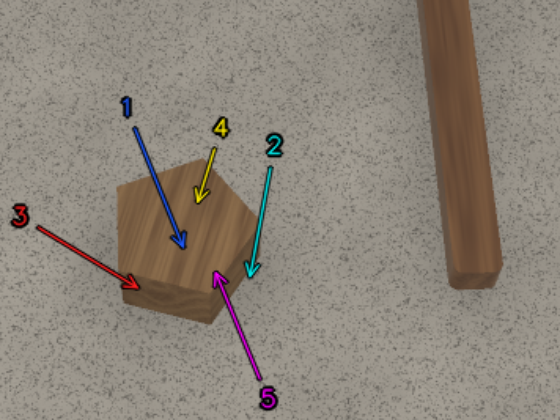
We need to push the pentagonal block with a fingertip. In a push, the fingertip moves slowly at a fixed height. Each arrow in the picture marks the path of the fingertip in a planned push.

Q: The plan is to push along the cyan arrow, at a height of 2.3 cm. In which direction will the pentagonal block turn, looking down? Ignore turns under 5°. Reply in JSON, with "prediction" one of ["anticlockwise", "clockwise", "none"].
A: {"prediction": "clockwise"}
